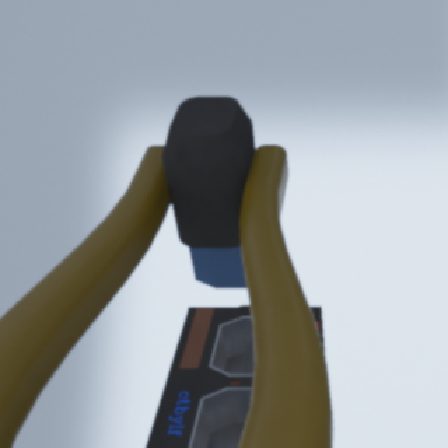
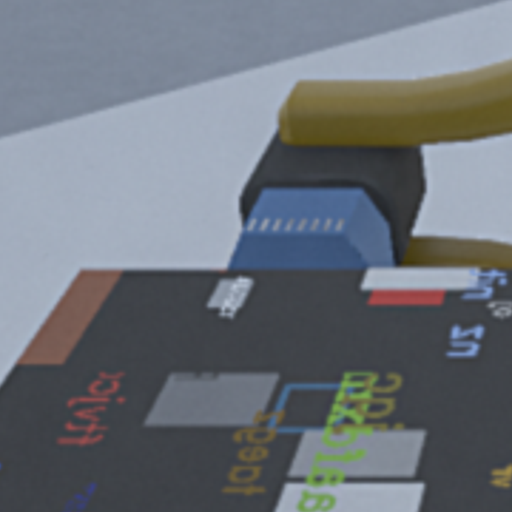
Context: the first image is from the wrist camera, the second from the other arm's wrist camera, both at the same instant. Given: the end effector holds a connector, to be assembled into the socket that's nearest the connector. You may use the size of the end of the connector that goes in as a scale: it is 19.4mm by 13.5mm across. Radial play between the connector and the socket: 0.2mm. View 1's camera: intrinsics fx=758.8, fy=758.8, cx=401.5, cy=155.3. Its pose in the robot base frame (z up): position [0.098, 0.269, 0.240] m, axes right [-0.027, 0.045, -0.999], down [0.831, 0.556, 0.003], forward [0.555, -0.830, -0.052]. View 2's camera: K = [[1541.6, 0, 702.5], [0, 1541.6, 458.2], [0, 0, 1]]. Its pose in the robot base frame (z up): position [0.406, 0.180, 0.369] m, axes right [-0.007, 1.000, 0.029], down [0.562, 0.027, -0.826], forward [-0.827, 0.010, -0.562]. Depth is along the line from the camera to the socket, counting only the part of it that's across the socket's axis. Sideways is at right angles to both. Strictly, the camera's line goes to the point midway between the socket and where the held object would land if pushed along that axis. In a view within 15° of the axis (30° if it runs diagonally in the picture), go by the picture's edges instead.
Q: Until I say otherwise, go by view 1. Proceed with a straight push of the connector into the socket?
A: Yes. It's lined up and straight, so guide it straight in.

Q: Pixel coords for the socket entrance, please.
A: (242, 345)

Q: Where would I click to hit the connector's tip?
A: (228, 261)

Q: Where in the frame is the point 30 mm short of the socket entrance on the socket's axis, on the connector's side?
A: (228, 259)

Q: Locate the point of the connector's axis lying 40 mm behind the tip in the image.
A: (205, 121)

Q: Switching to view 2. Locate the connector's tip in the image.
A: (300, 278)

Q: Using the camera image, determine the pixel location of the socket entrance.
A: (245, 399)

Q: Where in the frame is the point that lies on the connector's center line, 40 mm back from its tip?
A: (357, 152)

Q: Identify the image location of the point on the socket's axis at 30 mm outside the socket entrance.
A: (301, 276)

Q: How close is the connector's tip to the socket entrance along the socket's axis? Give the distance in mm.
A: 29.4 mm

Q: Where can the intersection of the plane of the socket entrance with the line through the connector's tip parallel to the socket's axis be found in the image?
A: (245, 399)

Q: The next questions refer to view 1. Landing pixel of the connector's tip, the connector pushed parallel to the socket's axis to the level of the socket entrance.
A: (242, 345)

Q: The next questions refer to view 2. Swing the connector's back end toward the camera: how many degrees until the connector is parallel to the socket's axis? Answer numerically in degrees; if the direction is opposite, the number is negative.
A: 0.1

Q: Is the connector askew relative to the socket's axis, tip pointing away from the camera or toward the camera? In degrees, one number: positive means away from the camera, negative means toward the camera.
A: -0.1

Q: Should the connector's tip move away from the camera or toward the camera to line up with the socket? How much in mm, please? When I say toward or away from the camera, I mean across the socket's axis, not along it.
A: 0.0 mm
